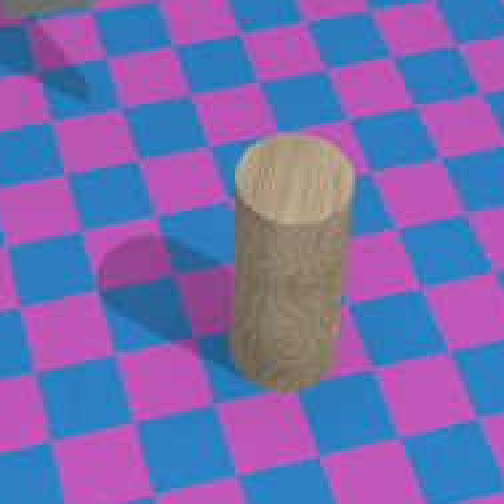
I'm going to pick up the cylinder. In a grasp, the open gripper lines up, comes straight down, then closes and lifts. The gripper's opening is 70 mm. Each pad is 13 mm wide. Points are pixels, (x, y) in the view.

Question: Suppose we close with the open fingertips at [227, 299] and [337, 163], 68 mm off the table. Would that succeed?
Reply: Yes
